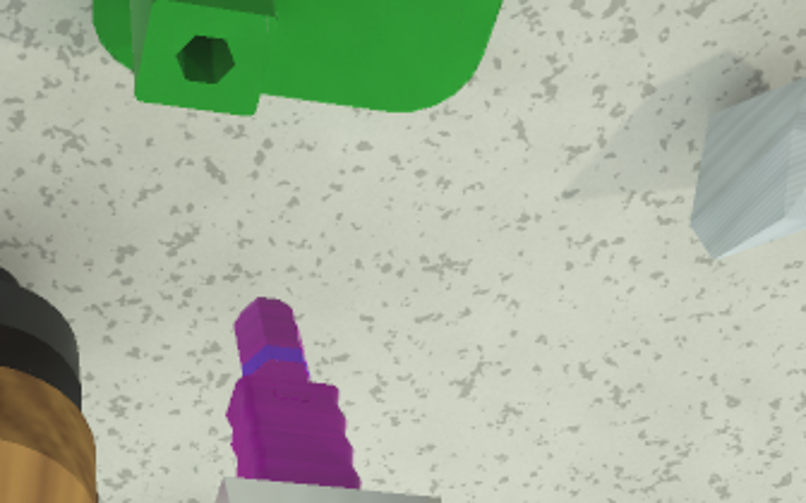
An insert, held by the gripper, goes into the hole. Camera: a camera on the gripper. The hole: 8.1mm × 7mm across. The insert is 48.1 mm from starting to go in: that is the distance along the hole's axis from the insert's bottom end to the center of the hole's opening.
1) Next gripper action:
Tilt the insert's rear end 3° left, pivoting on its tip. Roll it 2° counterclockwise, as seen from its rear end. Shift the insert 3.4 mm left and 3.5 mm closer to the camera. Then guide it straight in.
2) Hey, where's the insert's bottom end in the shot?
(263, 312)
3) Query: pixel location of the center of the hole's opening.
(205, 60)
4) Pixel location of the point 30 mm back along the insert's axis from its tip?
(302, 498)
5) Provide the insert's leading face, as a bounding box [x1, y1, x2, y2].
[243, 296, 284, 328]
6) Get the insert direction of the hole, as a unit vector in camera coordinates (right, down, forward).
[-0.09, -0.71, 0.70]
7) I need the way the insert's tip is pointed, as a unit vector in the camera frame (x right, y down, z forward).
[-0.13, -0.68, 0.72]
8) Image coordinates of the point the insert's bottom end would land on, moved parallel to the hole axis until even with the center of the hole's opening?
(233, 79)
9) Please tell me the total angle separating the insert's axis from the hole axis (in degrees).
3°
